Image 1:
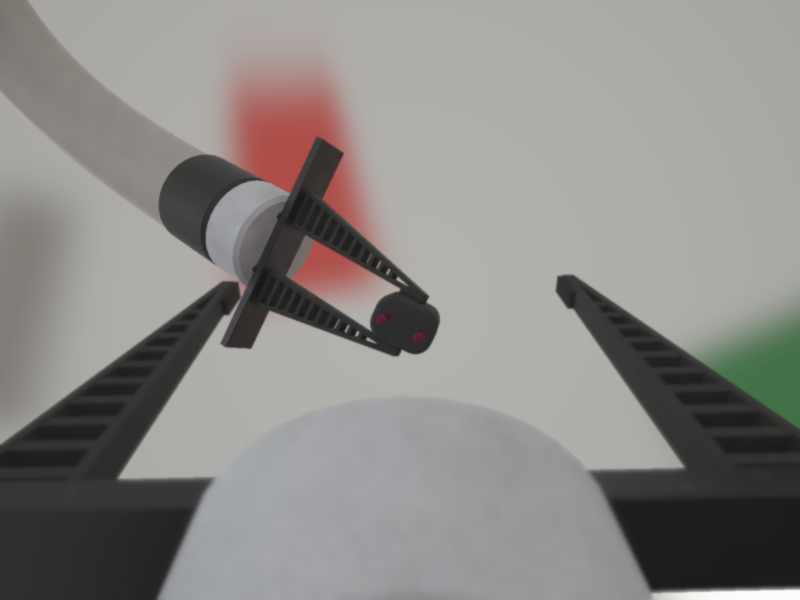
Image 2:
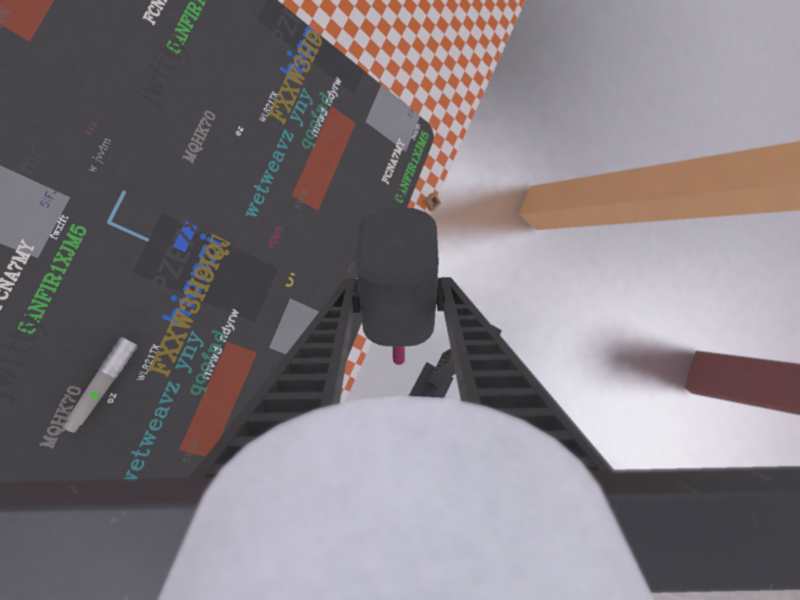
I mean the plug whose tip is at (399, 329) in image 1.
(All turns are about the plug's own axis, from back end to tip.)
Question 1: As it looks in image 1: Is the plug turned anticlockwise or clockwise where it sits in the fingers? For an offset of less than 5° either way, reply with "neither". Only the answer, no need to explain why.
neither
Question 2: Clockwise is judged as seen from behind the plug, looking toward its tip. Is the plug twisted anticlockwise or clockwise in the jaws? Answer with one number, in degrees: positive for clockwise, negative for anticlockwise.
1
